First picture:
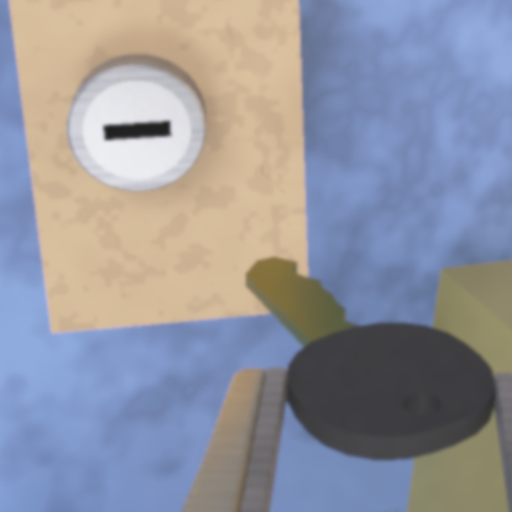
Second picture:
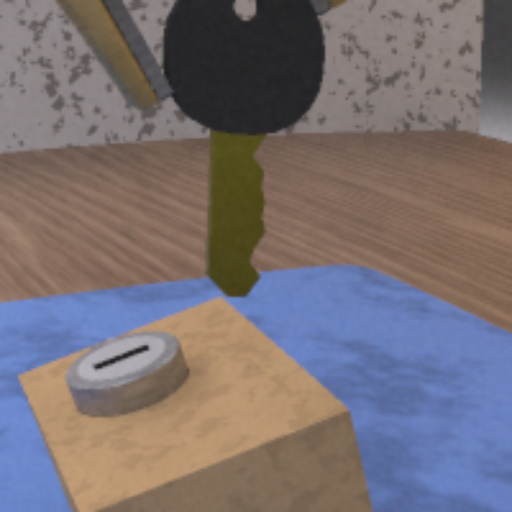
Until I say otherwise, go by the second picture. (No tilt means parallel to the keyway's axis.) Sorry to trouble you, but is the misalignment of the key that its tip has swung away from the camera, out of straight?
No
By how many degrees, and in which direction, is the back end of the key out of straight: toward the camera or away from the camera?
5°, away from the camera
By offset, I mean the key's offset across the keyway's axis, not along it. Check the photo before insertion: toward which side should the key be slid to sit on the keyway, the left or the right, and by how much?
The left, 19.0 mm
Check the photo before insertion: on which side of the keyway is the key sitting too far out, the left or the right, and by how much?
The right, 19.0 mm
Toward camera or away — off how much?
14.2 mm toward the camera.
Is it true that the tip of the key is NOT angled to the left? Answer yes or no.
no
